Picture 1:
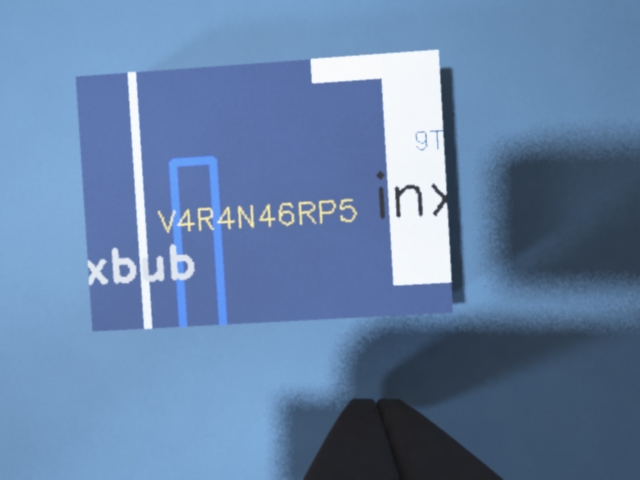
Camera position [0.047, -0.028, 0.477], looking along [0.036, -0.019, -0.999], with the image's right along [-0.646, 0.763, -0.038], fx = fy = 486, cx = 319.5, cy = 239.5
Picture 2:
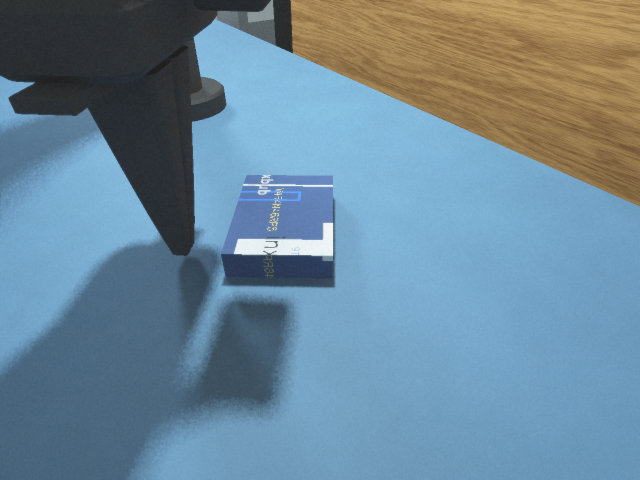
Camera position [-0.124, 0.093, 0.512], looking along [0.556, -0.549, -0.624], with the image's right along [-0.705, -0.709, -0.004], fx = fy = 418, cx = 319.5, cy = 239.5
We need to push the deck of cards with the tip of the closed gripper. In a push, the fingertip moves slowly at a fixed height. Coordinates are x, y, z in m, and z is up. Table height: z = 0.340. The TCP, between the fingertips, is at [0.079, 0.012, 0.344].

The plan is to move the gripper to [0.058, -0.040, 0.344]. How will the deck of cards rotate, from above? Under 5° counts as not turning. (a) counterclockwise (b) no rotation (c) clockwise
b
